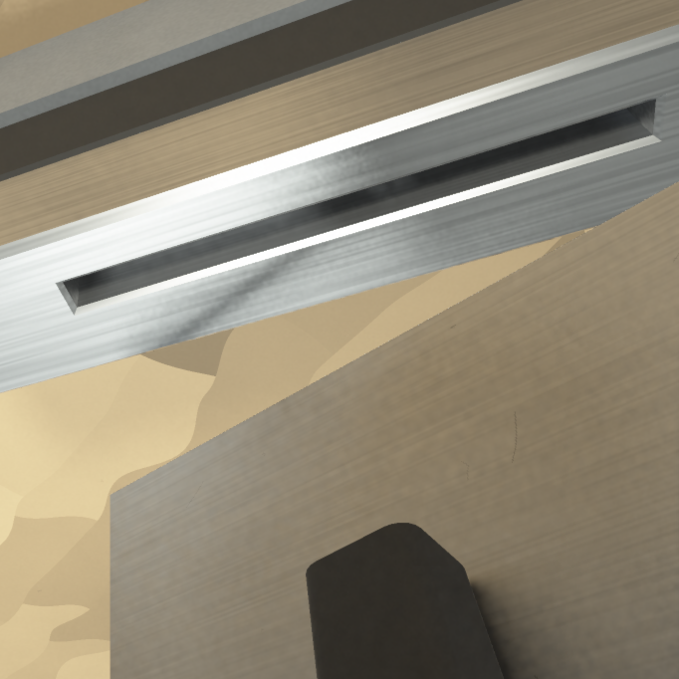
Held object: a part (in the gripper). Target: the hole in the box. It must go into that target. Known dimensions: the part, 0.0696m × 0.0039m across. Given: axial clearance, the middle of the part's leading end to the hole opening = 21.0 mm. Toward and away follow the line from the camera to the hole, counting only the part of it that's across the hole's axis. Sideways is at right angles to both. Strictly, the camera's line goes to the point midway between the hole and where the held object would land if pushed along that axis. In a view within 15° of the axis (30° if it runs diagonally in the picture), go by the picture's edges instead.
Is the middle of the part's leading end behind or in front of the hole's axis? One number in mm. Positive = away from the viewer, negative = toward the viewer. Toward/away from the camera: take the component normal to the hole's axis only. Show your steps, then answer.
Leading end at (357, 370), hole at (338, 216)
Gap along the axis ≈ 21.0 mm
Pushed straight in, it lands at (323, 253)
Its miss has a component of 30.0 px away from the viewer
Scale that way ≈ 6.7 px/mm
Offset = 30.0 / 6.7 = 4.5 mm
Answer: 4.5
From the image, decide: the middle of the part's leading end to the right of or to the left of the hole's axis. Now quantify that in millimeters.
left, 2.9 mm
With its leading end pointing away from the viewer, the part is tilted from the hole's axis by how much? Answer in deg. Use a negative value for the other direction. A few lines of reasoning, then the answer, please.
If it were straight, the part would be seen about 46° from end-on
It's seen about 52° from end-on
Its back end leans 52 - 46 = 6° away from the viewer, so its leading end points toward the viewer
Answer: -6
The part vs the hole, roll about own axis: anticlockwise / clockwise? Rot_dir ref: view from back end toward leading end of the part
anticlockwise
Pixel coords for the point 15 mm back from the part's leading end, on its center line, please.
(392, 496)
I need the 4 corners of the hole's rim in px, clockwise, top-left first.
(62, 285), (659, 101), (655, 137), (76, 310)
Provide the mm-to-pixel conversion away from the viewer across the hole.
6.9
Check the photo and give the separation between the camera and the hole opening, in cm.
9.5 cm
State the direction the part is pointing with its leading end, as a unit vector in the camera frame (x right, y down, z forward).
[-0.05, -0.76, 0.65]
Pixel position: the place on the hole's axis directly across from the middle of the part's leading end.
(376, 332)
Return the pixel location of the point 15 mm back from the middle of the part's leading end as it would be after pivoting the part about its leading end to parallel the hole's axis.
(390, 486)
